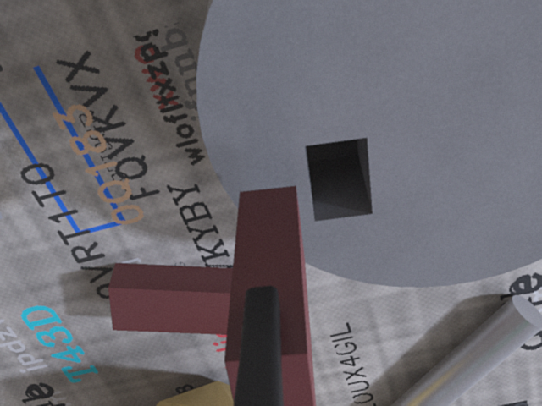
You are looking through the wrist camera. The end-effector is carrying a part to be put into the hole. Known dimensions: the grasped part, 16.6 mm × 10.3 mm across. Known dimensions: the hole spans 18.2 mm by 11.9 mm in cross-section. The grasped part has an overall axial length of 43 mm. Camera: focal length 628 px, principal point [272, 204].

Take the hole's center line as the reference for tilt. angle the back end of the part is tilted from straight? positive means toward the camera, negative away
+6°

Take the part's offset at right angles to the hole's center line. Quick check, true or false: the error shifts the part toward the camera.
False

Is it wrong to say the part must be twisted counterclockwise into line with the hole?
No

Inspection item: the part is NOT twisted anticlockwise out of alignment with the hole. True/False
True

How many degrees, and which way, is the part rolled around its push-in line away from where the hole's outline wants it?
2° clockwise.

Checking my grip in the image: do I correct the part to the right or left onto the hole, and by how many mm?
Right, 13.6 mm

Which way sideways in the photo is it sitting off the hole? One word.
left
